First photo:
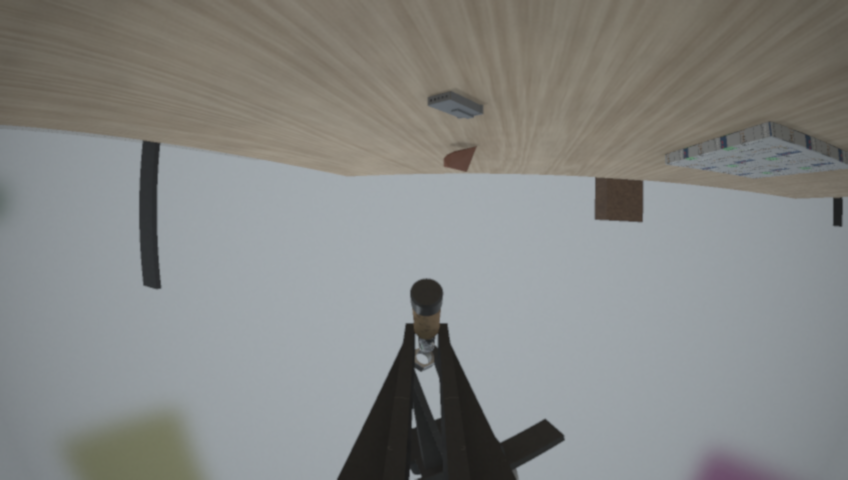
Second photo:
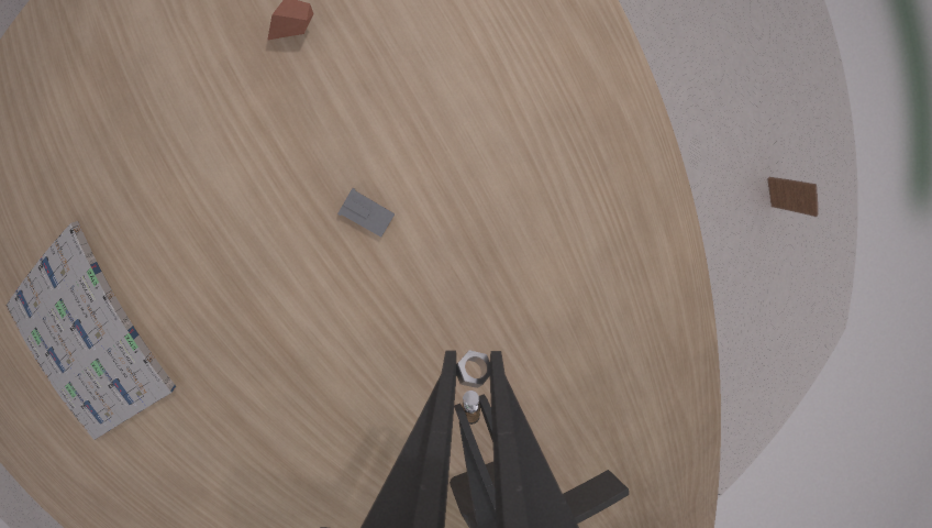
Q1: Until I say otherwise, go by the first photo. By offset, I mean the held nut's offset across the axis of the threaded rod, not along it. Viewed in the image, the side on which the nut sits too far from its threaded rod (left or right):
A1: Left
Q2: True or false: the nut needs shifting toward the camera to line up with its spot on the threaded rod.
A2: True
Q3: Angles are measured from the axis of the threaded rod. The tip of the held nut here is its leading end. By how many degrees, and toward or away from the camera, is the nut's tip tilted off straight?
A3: 8 degrees, away from the camera.
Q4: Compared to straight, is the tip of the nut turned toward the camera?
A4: No
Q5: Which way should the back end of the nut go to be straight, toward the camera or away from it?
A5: Away from the camera, by 8°.
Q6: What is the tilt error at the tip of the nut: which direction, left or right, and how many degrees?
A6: Right, 17°
